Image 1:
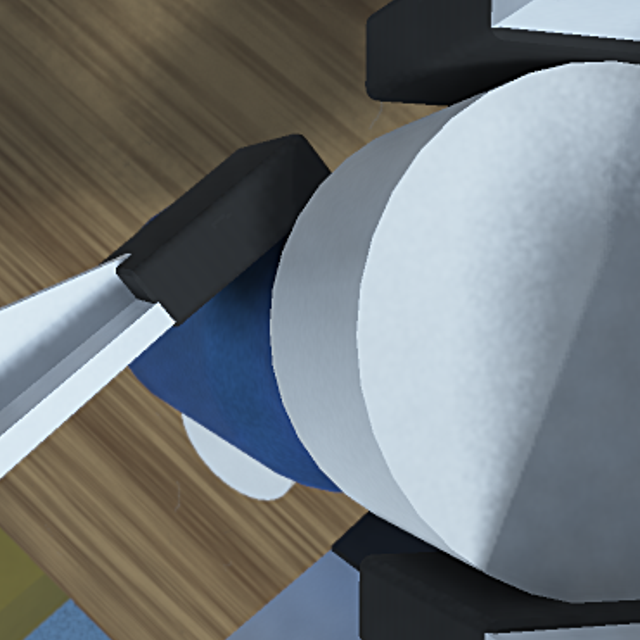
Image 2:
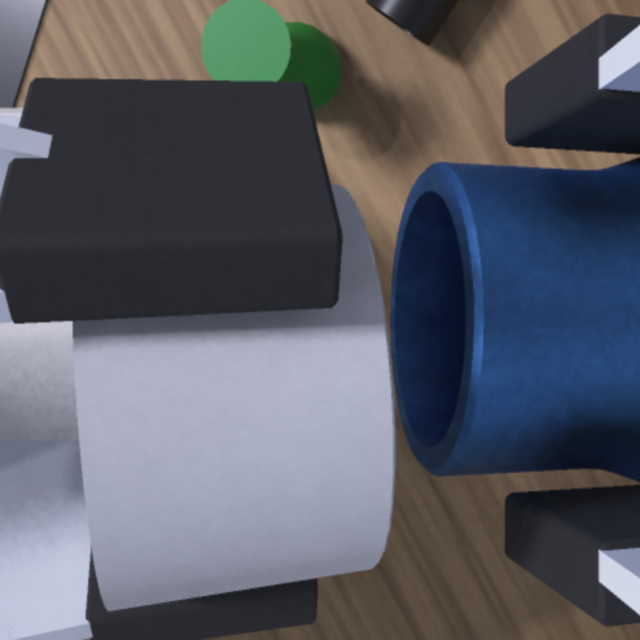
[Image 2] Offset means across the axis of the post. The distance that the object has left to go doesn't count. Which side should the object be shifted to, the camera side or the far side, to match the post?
The far side, 0.8 mm.

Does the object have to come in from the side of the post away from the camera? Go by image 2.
No

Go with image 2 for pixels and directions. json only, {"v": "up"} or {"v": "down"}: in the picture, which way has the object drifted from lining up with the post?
{"v": "down"}

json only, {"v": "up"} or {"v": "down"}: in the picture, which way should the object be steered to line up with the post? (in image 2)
{"v": "up"}

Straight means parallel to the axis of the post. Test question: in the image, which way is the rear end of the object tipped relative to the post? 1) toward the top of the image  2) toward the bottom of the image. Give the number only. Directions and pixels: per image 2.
2

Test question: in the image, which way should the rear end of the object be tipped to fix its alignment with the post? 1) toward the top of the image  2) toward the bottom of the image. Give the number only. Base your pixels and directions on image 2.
1
